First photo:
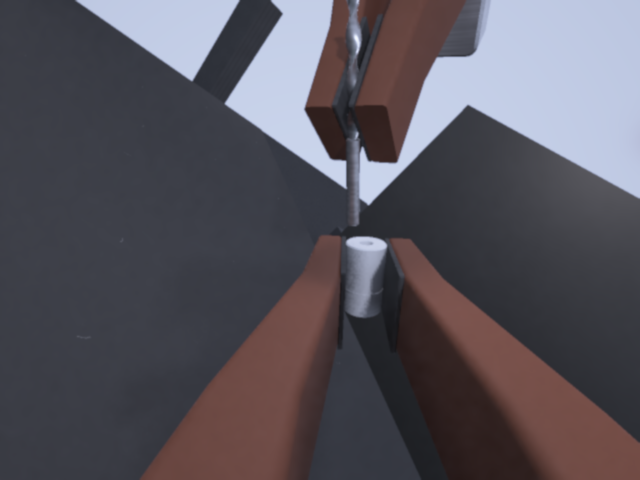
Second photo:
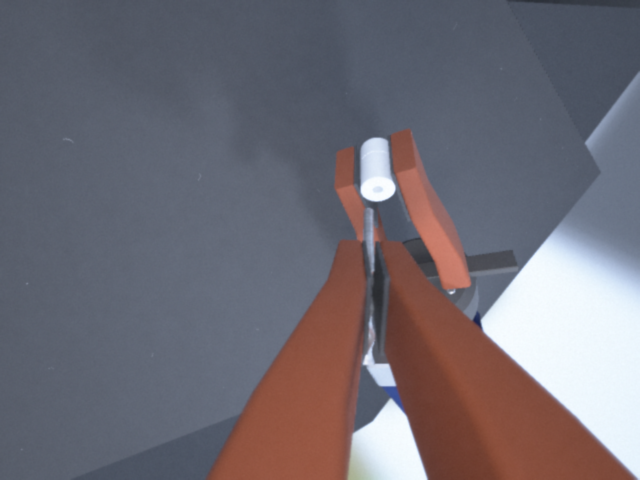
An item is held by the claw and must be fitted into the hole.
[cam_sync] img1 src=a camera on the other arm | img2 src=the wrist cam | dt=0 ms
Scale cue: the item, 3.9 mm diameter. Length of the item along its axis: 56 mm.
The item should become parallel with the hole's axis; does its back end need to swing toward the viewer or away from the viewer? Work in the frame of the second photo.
Toward
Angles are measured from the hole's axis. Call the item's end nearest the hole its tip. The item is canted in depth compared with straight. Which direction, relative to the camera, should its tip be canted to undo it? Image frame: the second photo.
Away from the camera
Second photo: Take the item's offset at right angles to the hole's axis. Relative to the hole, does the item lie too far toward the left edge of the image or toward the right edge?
It lies too far toward the left edge.
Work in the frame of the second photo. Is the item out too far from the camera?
Yes
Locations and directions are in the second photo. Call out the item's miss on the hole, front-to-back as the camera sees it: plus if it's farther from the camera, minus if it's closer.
+3.7 mm
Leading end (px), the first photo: (352, 224)
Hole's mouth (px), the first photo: (366, 242)
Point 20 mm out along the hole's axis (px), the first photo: (370, 180)
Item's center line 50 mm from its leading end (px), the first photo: (353, 29)
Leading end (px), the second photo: (368, 210)
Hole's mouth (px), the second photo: (377, 190)
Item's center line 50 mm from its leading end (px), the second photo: (368, 344)
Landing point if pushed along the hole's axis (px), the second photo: (368, 197)
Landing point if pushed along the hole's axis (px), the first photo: (351, 244)
